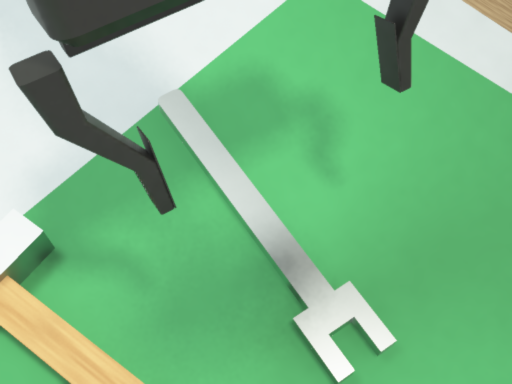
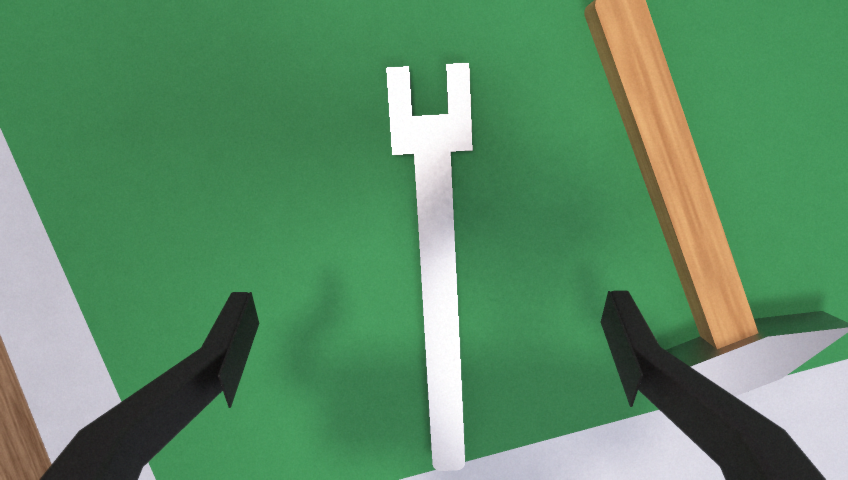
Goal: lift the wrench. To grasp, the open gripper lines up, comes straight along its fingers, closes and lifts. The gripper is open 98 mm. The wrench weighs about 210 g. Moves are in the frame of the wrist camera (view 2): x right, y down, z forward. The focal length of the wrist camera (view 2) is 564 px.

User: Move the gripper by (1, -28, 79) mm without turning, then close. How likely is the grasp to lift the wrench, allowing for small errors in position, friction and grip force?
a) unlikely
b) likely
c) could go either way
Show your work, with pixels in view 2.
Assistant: Open fingertips: (314, 220) and (546, 219)
Their height above the table: 6 mm
Way in: clear.
The fingers overlap it by 6 mm from their tips.
Width at the pads: 15 mm
Once gripped, the pads press on it head-on.
Weight: about 210 g
Center of mass: (438, 261)
The pads can hold that.
Answer: b

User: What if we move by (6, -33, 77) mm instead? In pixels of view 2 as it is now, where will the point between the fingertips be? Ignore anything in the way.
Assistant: (440, 206)

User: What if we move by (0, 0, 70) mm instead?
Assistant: (427, 286)
